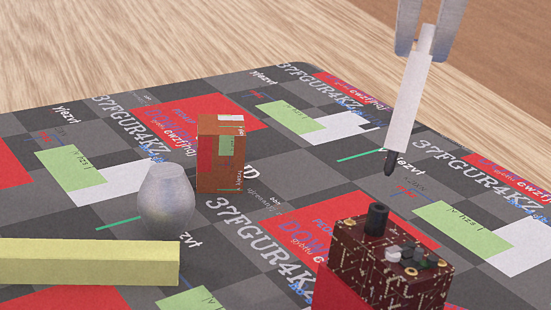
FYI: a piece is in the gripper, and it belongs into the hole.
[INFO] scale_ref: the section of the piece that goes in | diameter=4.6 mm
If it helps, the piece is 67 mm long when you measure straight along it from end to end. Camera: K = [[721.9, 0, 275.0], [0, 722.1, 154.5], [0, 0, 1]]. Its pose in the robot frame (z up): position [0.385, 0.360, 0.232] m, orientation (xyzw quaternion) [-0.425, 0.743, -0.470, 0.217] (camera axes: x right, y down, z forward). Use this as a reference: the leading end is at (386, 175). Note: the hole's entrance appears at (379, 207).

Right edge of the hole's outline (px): (384, 208)
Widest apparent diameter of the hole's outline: 11 px
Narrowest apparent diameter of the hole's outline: 5 px
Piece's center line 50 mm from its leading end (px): (418, 63)
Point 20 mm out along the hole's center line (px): (388, 167)
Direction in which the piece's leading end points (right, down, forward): [-0.25, 0.96, 0.11]
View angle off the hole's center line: 62°
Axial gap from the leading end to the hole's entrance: 1.59 cm
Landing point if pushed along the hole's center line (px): (379, 207)

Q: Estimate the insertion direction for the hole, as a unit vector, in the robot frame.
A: [0.00, 0.08, -1.00]

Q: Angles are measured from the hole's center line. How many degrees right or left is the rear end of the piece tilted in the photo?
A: 3° right.

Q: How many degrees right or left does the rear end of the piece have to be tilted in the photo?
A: 3° left.

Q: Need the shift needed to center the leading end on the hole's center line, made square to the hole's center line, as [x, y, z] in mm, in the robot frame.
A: [0.1, 0.0, 0.0]

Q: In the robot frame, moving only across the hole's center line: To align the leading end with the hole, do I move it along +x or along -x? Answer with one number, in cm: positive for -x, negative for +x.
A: -0.01

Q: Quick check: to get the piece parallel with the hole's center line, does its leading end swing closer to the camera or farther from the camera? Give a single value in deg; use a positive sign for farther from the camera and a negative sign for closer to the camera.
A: 19

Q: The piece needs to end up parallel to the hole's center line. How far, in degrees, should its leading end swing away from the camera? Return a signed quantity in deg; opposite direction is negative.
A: 19
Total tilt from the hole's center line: 19°
